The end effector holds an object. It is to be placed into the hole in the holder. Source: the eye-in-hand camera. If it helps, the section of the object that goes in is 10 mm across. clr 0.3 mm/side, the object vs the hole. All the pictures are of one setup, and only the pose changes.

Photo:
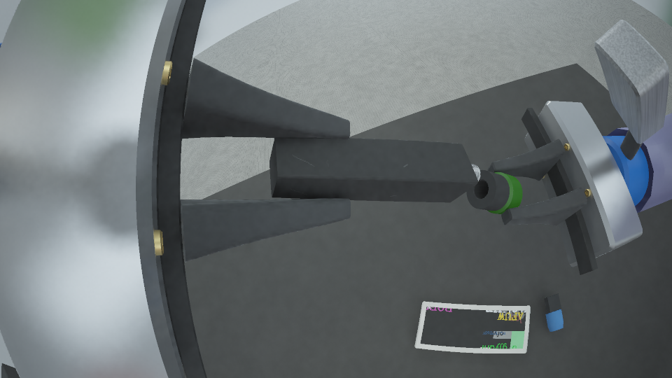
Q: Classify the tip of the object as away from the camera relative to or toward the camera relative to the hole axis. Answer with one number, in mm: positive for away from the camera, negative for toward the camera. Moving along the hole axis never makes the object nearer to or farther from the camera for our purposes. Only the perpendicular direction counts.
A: -8.8
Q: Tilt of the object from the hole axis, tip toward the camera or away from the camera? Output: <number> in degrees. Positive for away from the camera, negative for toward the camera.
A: 3
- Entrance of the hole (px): (480, 189)

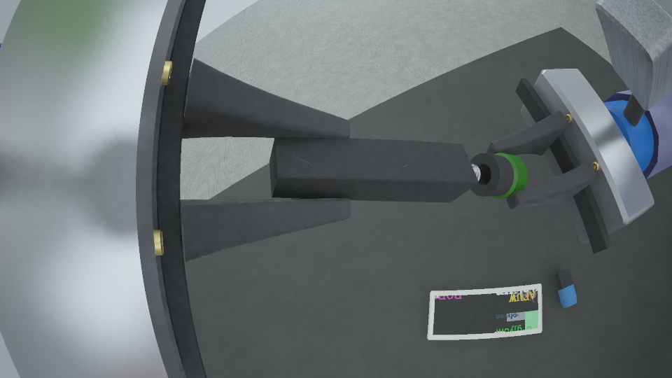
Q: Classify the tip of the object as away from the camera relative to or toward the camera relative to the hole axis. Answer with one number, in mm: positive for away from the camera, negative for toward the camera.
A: 0.0
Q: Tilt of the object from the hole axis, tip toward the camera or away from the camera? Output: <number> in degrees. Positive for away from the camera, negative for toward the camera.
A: 0
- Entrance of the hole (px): (482, 174)
